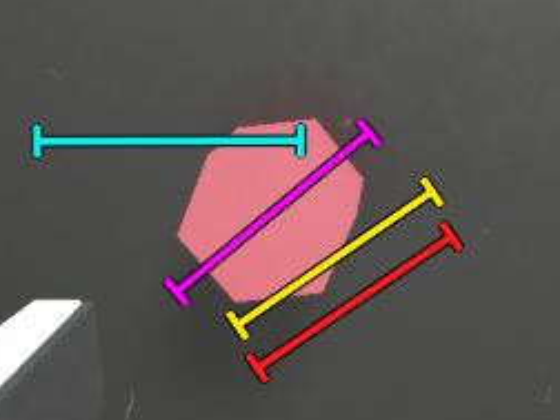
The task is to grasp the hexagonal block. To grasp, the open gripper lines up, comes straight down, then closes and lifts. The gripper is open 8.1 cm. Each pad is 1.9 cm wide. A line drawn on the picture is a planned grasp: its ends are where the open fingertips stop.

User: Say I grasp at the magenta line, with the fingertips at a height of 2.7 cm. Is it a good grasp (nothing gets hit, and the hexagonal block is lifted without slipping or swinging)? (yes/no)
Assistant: yes
